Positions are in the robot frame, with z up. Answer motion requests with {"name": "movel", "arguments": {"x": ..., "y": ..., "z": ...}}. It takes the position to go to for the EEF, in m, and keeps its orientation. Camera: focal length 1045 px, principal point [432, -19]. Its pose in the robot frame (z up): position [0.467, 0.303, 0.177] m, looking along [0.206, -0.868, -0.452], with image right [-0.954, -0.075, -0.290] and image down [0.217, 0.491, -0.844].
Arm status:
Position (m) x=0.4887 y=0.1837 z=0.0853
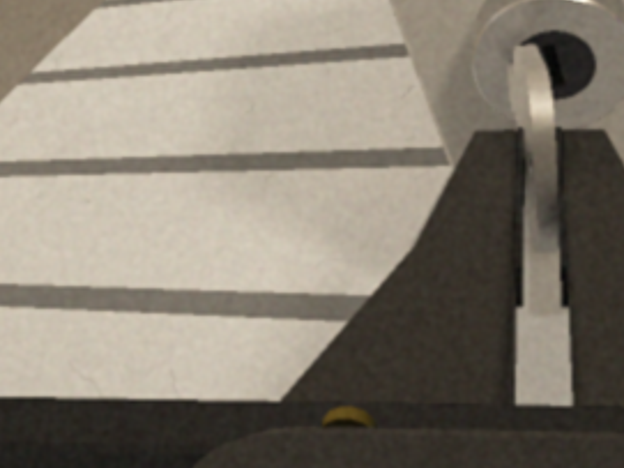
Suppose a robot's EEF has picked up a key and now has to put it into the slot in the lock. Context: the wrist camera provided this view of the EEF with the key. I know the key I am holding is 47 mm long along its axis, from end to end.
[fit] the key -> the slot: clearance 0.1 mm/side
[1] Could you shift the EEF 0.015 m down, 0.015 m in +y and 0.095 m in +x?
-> {"name": "movel", "arguments": {"x": 0.5837, "y": 0.1987, "z": 0.0703}}
